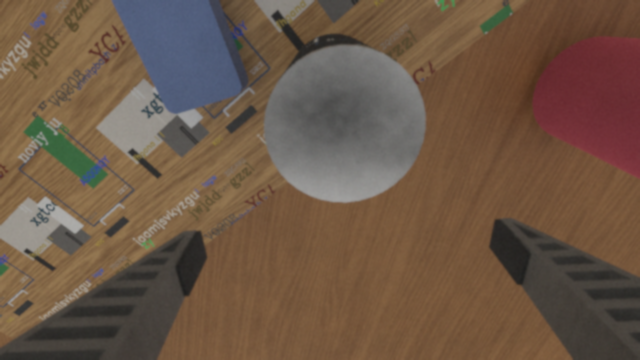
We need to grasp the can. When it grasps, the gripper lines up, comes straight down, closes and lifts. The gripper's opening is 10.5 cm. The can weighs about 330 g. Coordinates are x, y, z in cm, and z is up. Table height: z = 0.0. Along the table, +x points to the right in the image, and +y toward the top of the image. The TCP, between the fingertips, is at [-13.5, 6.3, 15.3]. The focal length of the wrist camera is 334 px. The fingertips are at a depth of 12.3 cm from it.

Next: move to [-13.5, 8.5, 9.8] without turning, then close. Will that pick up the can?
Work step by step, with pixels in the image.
Open fingertips: [232, 140] and [448, 131]
Their height above the table: 9.8 cm
Way in: clear.
The fingers overlap it by 2.4 cm from their tips.
Width at the pads: 6.5 cm
Once gripped, the pads press on it about 5° from head-on.
Weight: about 330 g
Center of mass: [337, 99], 1.0 cm horizontally from the middle of where it's gripped
The pads can hold that.
Answer: Yes.
